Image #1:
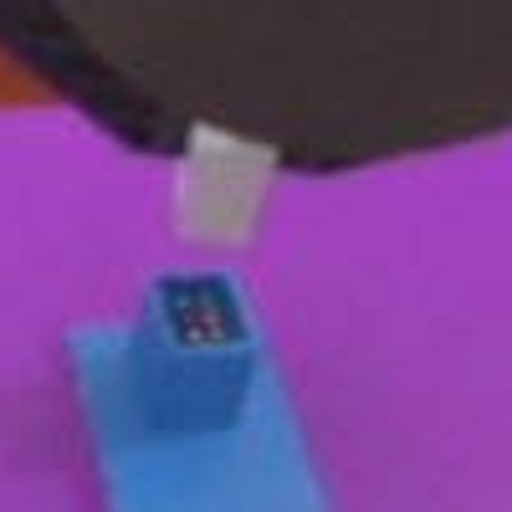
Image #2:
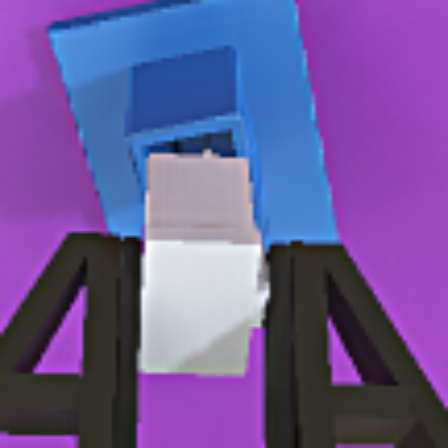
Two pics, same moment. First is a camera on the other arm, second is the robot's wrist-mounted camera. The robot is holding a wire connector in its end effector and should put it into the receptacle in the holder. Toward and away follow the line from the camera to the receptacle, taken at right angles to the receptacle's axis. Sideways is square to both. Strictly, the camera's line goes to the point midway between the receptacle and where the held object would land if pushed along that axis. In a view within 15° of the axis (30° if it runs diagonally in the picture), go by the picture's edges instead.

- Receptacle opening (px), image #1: (202, 308)

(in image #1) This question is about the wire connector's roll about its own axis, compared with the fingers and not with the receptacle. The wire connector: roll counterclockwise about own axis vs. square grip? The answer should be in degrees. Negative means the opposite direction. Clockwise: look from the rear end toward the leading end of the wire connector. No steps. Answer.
0
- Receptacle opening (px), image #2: (199, 189)

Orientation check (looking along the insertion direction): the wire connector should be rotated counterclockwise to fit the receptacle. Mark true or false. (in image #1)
True

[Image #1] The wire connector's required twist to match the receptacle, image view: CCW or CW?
CCW
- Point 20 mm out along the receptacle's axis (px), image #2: (205, 319)

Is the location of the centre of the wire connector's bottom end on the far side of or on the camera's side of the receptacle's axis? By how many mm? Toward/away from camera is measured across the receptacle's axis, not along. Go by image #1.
5 mm to the far side

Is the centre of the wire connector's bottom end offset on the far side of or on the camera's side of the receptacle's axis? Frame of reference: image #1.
Far side
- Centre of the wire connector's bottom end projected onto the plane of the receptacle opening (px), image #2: (190, 144)
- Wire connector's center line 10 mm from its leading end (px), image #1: (227, 144)
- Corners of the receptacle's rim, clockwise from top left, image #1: (156, 277), (225, 273), (249, 341), (178, 345)
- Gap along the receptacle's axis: 11 mm
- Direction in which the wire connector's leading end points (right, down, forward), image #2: [-0.02, -0.57, 0.82]
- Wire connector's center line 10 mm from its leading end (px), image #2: (195, 279)
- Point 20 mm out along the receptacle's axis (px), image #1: (234, 182)
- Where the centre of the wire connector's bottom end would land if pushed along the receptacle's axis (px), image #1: (194, 279)
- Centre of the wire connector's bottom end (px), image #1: (211, 210)
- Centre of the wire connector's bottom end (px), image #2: (192, 210)

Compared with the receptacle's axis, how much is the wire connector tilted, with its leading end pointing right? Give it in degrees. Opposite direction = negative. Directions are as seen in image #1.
0
